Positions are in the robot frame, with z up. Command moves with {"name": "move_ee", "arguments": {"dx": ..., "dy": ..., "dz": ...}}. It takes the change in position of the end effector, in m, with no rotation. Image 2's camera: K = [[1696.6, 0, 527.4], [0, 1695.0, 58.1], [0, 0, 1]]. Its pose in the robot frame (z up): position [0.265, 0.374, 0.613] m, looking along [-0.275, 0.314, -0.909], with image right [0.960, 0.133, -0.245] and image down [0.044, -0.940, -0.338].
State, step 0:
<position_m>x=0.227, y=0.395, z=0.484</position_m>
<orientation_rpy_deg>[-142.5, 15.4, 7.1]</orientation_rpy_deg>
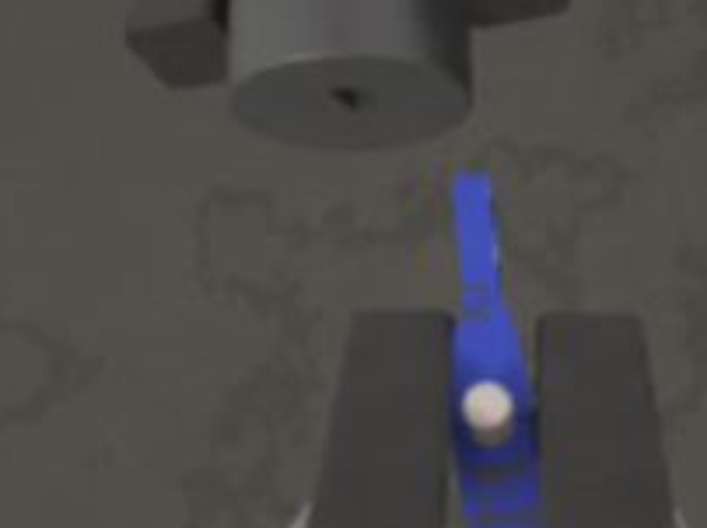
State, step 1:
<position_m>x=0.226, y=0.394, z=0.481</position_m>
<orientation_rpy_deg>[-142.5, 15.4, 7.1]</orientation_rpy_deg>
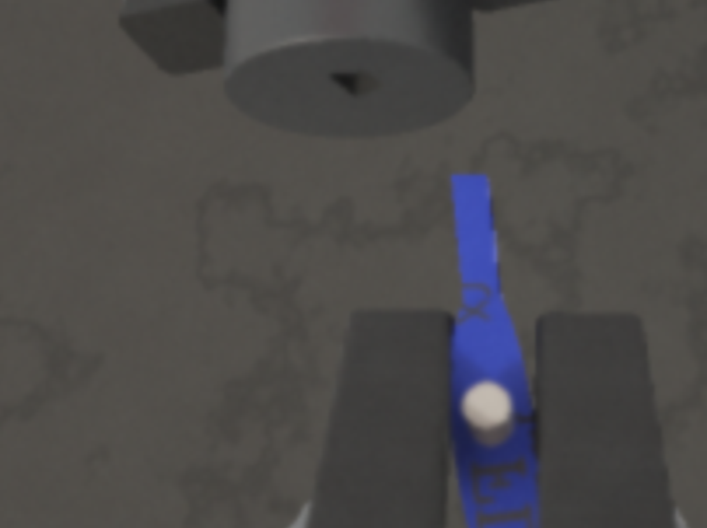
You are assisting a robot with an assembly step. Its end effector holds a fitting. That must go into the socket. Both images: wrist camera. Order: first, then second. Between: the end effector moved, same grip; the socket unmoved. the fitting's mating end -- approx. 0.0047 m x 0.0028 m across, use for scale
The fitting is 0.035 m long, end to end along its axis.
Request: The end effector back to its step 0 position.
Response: {"name": "move_ee", "arguments": {"dx": 0.001, "dy": 0.001, "dz": 0.003}}
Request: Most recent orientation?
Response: [-142.5, 15.4, 7.1]
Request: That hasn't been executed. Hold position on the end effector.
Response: {"name": "move_ee", "arguments": {"dx": 0.000, "dy": 0.000, "dz": 0.000}}
